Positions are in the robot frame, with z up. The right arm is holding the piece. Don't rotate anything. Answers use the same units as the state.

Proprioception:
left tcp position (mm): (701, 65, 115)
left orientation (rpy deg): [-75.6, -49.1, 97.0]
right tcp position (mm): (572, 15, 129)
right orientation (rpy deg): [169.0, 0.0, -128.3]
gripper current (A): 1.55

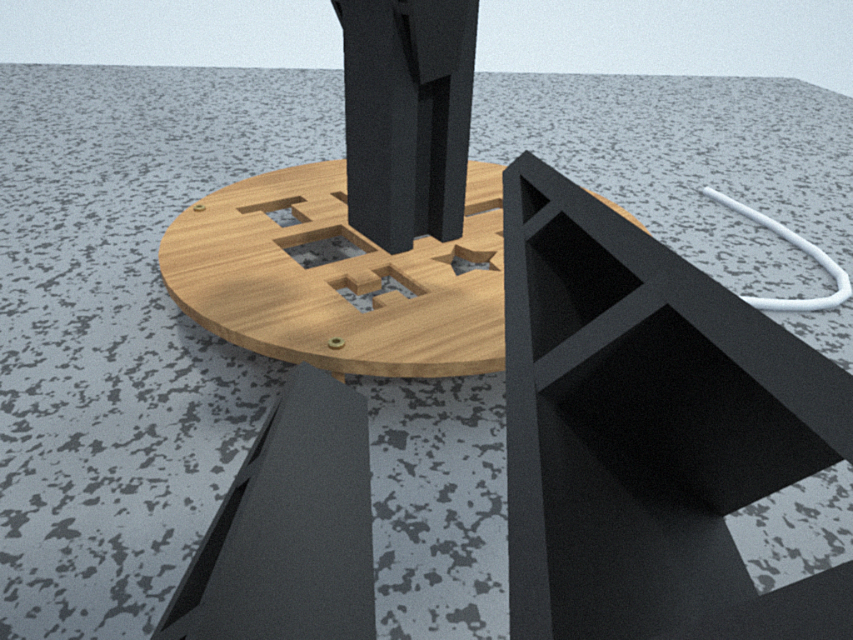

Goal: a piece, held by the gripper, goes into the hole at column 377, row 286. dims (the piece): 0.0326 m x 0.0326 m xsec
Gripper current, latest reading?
1.55 A
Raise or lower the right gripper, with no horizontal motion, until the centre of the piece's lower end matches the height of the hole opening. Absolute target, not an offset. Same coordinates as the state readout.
(572, 15, 97)
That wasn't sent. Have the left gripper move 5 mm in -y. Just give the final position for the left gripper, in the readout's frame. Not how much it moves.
(701, 60, 115)
